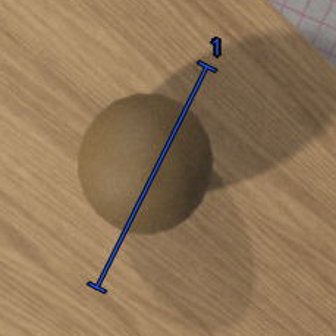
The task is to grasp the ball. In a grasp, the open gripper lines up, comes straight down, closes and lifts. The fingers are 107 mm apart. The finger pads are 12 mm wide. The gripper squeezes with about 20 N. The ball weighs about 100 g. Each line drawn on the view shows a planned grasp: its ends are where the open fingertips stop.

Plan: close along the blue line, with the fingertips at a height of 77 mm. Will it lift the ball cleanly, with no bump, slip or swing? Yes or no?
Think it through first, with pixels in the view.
Open fingertips: [96, 287] and [206, 66]
Way in: clear.
Between the pads: nothing. They close 7 mm short of it.
Answer: No
